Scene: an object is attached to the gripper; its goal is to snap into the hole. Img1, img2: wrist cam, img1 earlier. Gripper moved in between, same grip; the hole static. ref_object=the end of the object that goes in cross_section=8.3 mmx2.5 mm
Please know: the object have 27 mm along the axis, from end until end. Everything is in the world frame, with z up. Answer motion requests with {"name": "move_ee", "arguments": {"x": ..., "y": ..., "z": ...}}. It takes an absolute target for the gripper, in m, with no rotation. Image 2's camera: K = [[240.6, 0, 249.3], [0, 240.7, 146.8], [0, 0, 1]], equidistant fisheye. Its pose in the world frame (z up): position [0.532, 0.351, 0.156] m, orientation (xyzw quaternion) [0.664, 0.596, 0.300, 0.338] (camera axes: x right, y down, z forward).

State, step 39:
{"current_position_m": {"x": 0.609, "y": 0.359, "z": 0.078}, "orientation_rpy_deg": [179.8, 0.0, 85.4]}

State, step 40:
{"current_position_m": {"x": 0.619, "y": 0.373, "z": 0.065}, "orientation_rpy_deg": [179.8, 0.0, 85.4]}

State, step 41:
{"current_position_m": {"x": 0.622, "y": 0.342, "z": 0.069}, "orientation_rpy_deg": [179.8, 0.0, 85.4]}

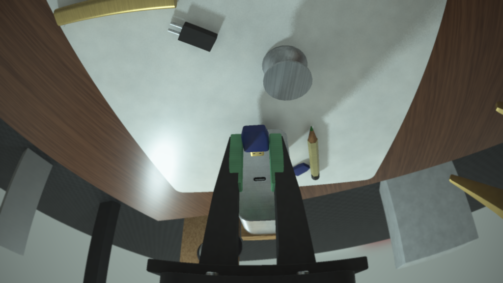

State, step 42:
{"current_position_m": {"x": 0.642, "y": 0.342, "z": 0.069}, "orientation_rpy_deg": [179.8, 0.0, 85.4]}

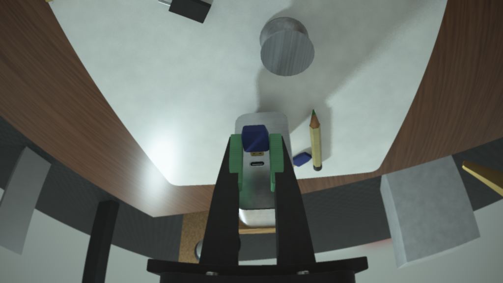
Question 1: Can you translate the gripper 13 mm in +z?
{"name": "move_ee", "arguments": {"x": 0.642, "y": 0.342, "z": 0.082}}
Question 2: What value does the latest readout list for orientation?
[179.8, 0.0, 85.4]
